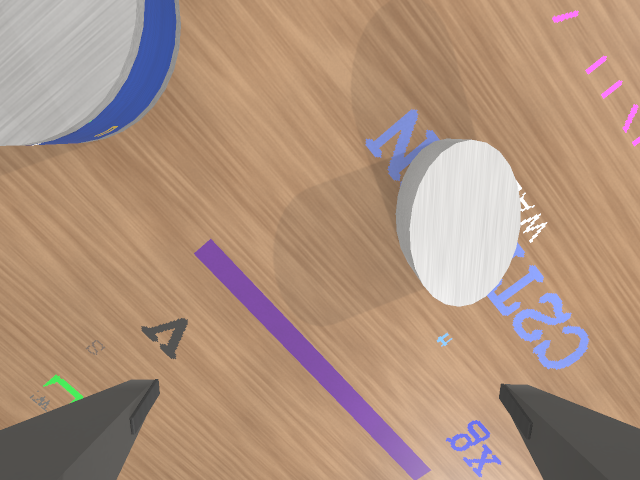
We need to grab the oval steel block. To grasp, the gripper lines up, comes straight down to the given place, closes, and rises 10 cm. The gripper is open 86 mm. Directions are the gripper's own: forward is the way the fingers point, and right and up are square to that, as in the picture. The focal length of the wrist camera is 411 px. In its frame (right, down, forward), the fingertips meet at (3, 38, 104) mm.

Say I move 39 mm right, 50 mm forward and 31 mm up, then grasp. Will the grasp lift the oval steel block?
Yes.

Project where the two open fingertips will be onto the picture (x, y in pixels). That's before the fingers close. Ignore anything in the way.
(316, 224) and (560, 228)

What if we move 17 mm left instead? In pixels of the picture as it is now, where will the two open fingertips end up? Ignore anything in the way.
(91, 385) and (432, 389)
